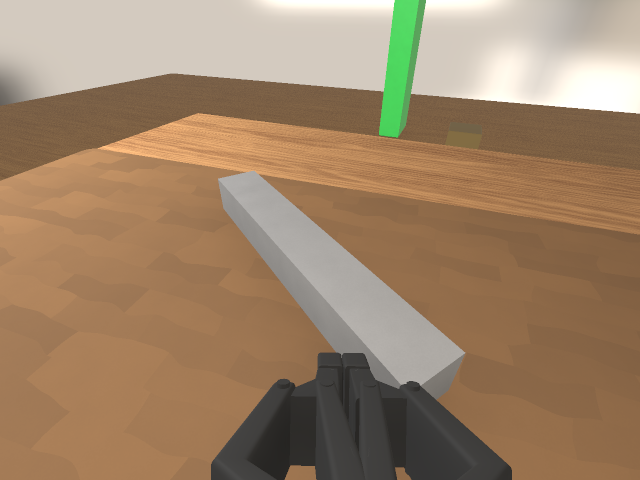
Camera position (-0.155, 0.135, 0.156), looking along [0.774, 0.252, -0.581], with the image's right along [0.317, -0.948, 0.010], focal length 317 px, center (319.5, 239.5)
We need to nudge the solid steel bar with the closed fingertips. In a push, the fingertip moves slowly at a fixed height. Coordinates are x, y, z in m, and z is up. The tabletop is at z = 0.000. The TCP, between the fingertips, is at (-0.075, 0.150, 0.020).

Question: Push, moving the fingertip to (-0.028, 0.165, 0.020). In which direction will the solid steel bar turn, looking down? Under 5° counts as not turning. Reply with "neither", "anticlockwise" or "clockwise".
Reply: anticlockwise

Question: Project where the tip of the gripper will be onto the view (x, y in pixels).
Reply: (337, 301)

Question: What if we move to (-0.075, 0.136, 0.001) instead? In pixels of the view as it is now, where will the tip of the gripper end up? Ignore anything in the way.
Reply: (368, 412)

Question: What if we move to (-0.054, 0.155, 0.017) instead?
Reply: (341, 345)

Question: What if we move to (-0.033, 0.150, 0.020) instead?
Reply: (361, 313)
